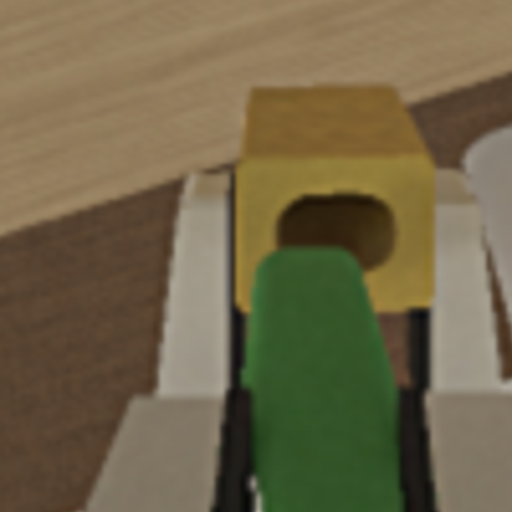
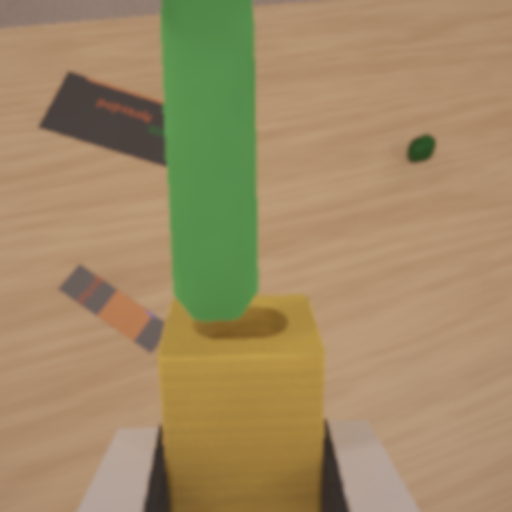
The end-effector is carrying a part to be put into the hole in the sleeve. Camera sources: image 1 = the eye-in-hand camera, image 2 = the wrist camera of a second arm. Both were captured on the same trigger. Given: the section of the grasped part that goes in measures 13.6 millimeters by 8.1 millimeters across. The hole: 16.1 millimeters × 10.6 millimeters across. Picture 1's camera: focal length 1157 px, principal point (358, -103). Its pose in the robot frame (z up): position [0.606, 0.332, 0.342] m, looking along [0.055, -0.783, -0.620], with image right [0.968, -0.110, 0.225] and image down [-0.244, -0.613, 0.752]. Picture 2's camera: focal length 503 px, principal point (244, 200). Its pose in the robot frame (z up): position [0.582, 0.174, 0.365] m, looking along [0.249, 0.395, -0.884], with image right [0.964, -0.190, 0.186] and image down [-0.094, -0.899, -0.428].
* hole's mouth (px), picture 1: (336, 234)
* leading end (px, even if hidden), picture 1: (307, 274)
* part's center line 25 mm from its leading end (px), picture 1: (313, 332)
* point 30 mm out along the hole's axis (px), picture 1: (348, 325)
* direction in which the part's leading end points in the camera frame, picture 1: [-0.07, 0.08, 0.99]
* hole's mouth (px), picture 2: (240, 322)
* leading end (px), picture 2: (216, 314)
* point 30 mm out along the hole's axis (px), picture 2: (235, 145)
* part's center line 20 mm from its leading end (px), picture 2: (212, 190)
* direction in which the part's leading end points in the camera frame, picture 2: [0.02, 0.98, 0.17]
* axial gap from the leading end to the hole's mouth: 4 mm
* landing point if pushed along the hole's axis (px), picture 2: (217, 335)
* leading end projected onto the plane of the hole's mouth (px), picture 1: (307, 264)
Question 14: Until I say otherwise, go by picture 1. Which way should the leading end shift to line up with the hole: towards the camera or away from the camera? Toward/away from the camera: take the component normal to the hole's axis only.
towards
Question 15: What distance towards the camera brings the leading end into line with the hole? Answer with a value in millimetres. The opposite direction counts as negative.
3
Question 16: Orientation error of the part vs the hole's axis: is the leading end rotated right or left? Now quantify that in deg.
1 deg left
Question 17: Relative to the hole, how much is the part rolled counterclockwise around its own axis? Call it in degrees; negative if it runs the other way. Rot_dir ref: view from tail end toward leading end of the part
0
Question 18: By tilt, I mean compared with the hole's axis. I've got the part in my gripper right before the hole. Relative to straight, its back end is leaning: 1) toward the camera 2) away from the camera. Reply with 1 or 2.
1
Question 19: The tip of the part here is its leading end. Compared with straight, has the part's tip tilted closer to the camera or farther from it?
Farther from the camera.
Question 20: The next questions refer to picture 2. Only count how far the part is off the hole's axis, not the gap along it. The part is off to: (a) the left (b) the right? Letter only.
a
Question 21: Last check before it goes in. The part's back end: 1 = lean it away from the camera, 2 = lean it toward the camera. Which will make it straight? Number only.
2
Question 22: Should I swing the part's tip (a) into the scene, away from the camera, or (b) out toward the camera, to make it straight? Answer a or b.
a
